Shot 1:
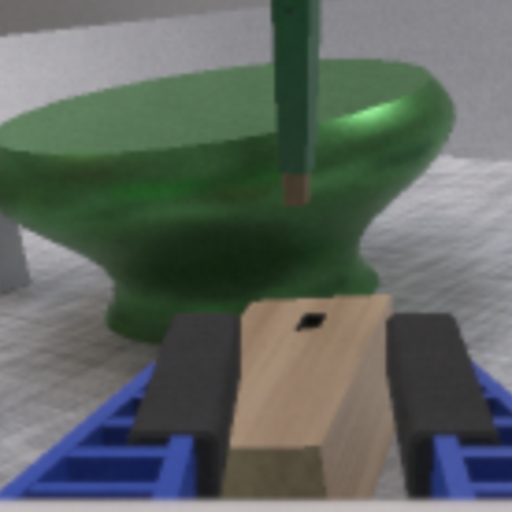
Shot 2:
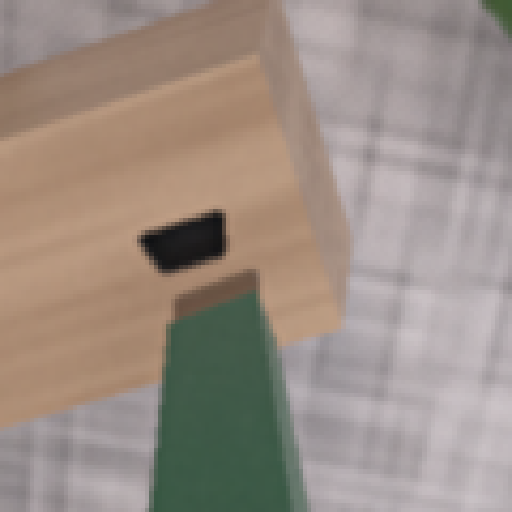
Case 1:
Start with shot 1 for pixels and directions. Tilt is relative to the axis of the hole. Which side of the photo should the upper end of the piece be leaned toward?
The left.

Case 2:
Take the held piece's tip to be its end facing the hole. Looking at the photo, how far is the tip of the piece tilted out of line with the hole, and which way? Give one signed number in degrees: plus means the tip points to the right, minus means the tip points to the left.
-7.3°

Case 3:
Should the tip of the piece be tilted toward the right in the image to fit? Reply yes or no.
yes

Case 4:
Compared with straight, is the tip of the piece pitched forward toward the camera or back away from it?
The tip is pitched forward toward the camera.

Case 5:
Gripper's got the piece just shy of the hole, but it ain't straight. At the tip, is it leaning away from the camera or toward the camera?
Toward

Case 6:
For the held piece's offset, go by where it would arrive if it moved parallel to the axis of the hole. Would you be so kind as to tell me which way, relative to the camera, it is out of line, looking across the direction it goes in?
Away from the camera

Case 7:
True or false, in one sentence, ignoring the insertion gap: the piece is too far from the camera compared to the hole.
True, it is too far from the camera.
